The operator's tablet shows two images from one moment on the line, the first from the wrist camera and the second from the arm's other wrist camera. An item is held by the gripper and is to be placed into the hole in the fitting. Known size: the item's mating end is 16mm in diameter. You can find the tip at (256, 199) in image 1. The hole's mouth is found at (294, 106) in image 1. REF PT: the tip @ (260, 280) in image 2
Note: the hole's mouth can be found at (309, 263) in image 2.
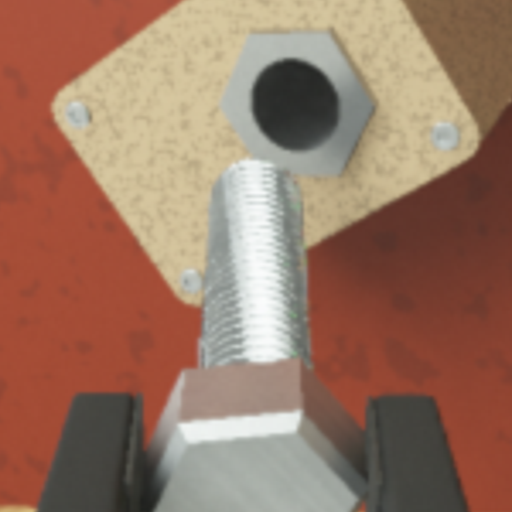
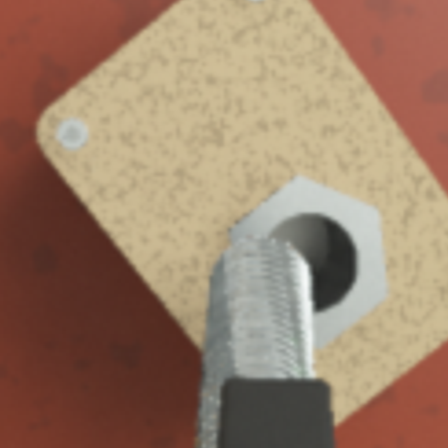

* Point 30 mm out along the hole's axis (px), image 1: (231, 163)
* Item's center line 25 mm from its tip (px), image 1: (255, 273)
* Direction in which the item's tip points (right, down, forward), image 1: [-0.01, -0.60, 0.80]
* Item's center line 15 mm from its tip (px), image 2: (258, 326)
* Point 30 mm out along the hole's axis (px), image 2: (328, 280)
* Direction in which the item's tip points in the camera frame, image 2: [-0.01, -0.60, 0.80]
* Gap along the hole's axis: 20.6 mm
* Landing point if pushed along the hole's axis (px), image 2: (252, 269)
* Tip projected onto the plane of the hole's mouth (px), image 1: (297, 158)

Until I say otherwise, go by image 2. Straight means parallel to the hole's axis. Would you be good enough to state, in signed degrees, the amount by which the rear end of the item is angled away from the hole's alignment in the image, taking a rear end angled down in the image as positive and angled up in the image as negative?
+20.7°

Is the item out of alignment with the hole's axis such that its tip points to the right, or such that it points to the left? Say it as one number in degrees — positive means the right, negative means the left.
4.1

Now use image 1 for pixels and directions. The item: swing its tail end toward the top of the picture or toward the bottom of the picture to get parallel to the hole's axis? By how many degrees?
Up, 4.6°

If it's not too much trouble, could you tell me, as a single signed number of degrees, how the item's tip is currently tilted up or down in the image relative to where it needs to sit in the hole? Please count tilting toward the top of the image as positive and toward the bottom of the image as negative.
+4.6°
